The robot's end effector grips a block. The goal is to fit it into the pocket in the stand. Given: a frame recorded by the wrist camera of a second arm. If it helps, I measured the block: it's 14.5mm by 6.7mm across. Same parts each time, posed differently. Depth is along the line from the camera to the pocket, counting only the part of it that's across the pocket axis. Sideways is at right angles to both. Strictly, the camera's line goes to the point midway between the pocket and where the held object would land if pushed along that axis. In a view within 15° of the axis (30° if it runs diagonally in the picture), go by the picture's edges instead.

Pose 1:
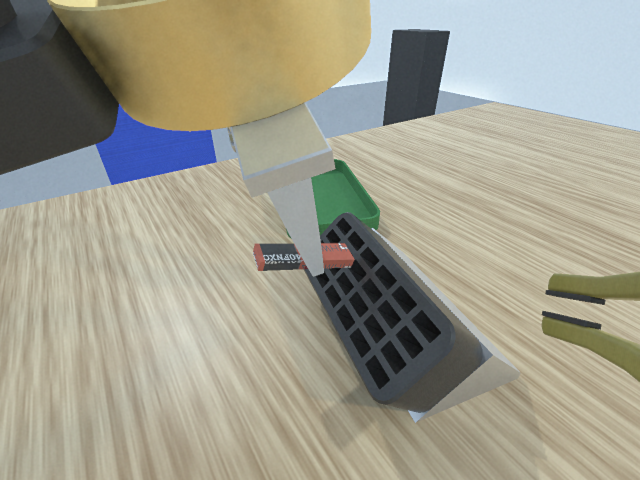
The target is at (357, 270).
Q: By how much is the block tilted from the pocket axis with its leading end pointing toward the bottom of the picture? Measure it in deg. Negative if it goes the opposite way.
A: -29
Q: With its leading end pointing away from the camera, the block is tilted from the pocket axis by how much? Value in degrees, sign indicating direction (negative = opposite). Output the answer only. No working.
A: -7
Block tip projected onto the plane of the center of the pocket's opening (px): (355, 260)

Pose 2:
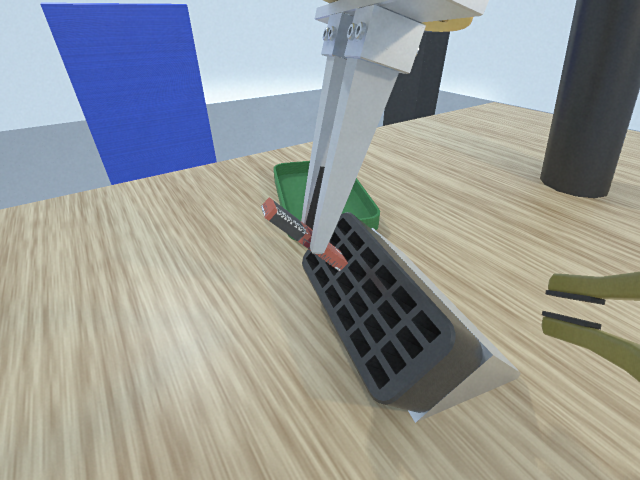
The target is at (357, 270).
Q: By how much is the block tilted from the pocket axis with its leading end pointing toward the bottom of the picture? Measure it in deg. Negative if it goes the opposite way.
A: +3
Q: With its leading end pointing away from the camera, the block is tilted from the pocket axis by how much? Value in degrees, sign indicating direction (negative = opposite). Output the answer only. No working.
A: -5
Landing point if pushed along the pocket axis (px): (352, 269)

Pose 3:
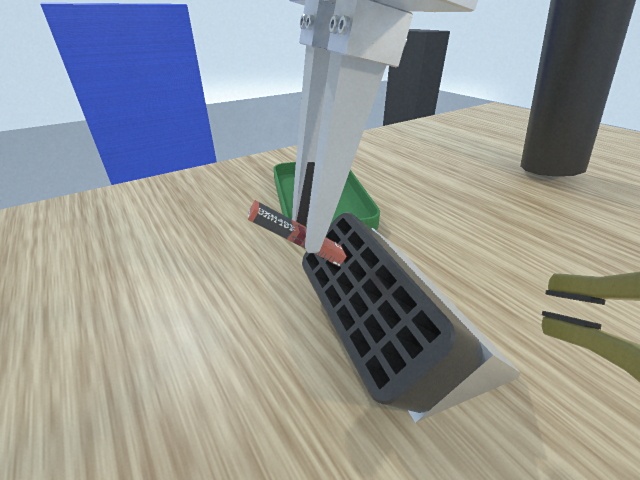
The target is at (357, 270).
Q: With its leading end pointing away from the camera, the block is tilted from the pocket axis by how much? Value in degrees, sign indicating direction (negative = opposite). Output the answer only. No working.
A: -17
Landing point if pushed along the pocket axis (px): (359, 267)

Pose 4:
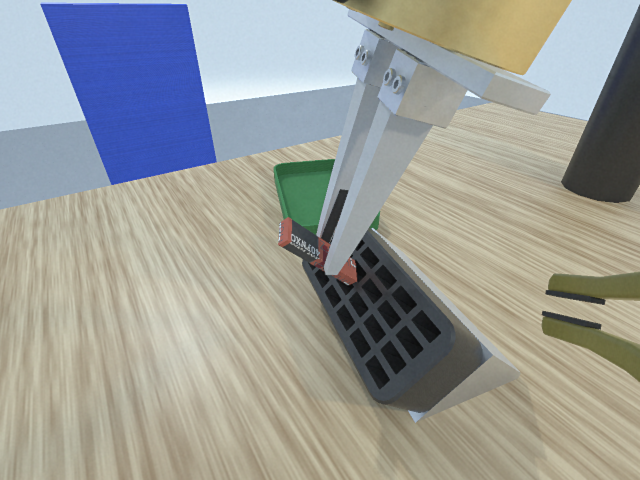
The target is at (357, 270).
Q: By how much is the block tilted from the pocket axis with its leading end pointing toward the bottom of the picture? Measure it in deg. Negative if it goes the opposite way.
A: 0
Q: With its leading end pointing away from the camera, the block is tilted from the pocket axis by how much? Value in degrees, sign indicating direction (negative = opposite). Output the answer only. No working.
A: 0
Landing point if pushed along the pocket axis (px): (353, 274)

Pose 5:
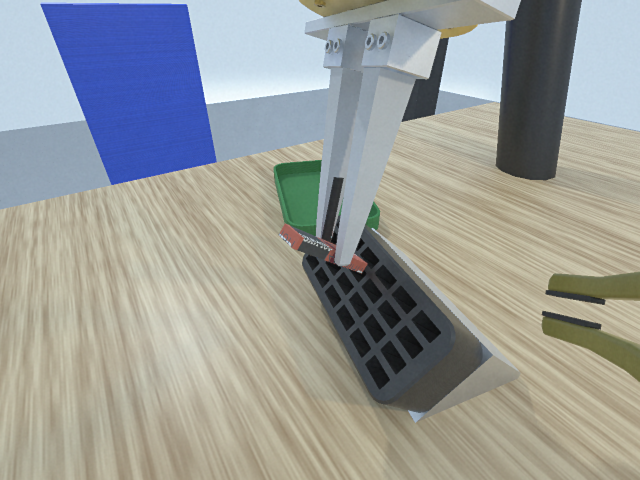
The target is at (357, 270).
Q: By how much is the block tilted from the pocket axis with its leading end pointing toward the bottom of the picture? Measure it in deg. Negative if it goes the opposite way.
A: -7
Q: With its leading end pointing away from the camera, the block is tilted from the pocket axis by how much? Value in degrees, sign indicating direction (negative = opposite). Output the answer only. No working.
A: +8
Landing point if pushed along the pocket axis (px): (361, 265)

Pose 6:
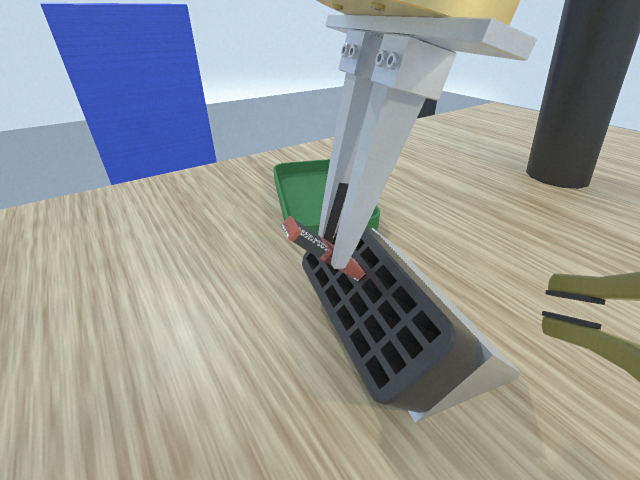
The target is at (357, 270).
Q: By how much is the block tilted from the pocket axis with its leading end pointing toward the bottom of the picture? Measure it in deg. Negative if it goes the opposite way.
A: 0
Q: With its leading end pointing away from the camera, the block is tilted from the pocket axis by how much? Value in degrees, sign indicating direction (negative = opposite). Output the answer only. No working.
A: 0
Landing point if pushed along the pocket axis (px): (357, 270)

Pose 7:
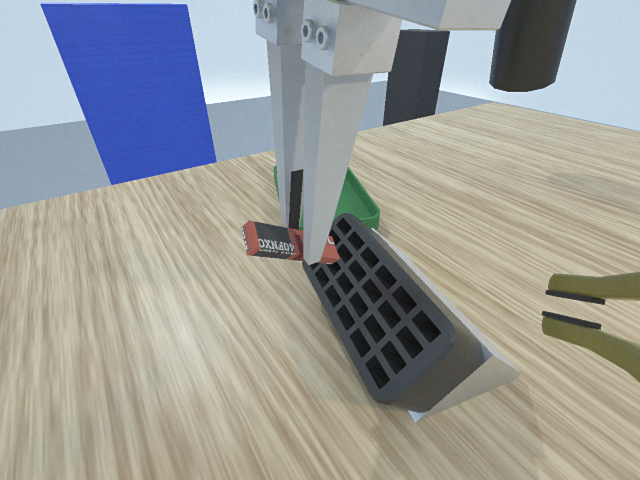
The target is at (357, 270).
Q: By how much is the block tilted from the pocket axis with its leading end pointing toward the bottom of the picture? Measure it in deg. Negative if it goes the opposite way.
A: -16
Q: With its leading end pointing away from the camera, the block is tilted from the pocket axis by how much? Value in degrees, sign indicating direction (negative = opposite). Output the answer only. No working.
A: +11
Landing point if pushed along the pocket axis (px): (356, 266)

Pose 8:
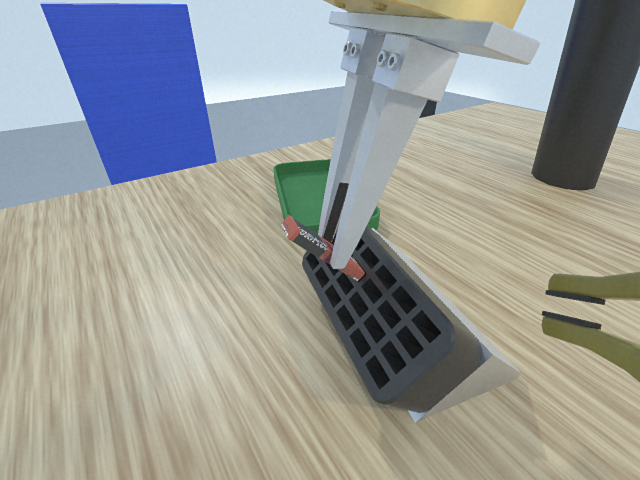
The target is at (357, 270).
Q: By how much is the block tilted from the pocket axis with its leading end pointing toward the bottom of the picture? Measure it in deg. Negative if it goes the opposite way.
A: 0
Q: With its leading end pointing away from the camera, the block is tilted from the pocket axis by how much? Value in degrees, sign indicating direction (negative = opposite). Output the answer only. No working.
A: 0
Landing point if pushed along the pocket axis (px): (357, 270)
